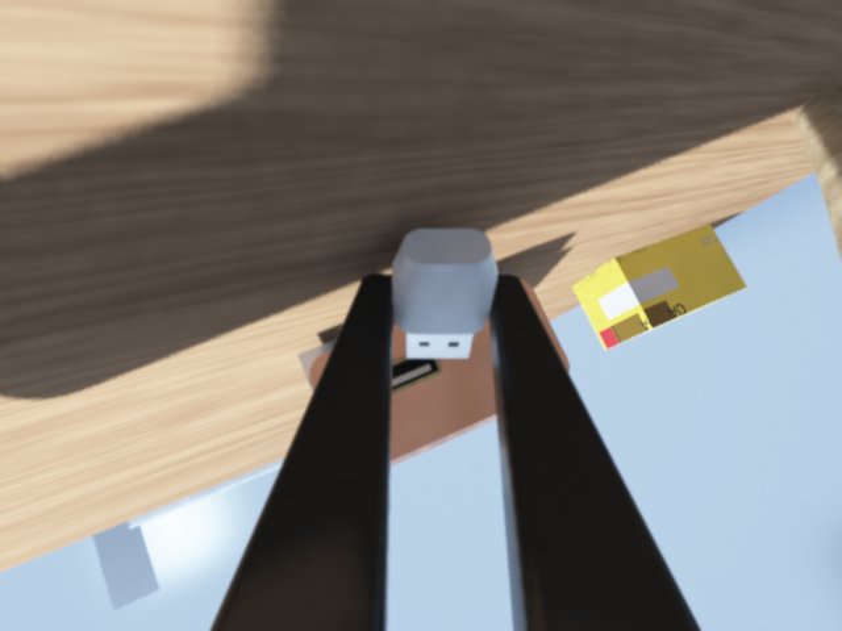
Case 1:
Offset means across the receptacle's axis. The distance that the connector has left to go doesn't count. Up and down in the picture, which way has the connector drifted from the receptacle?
Up
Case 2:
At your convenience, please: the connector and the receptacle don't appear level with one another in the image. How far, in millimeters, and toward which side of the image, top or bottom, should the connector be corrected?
Toward the bottom, 2.2 mm
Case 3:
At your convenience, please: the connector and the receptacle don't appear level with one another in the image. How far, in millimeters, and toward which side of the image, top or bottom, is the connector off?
Toward the top, 2.2 mm
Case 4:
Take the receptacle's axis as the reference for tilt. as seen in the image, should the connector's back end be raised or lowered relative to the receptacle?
it should be lowered.
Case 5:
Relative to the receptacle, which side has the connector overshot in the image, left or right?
Right
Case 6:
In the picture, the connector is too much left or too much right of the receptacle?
Too much right
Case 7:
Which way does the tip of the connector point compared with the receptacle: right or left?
Right
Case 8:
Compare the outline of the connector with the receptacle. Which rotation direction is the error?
Clockwise
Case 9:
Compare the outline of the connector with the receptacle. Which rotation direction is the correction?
Counterclockwise
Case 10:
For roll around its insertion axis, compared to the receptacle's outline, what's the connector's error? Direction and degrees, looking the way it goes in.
Clockwise 23.9°
